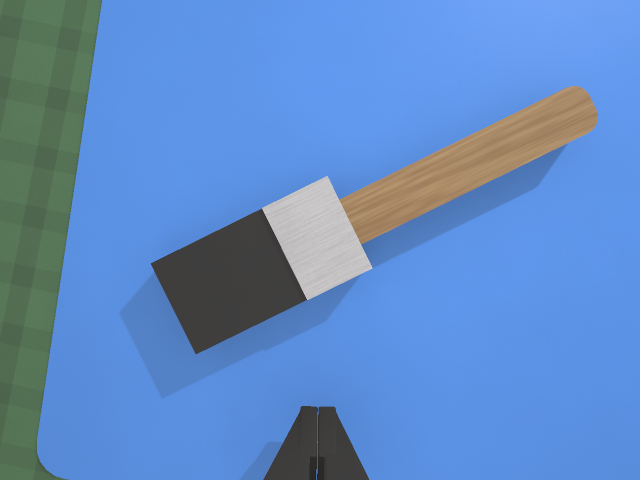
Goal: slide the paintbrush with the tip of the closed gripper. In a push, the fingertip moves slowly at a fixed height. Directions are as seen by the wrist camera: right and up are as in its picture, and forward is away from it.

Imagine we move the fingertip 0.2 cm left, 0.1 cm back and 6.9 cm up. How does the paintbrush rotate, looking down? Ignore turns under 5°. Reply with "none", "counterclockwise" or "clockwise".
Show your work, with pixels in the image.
The push goes from (317, 423) to (312, 238).
In the image, it goes mostly up.
The center of mass is at (349, 222).
The push's line passes left of the center of mass.
Pushing up, left of the center of mass, turns it clockwise.
Answer: clockwise

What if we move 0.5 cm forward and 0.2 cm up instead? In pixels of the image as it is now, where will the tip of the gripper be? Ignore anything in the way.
(317, 412)
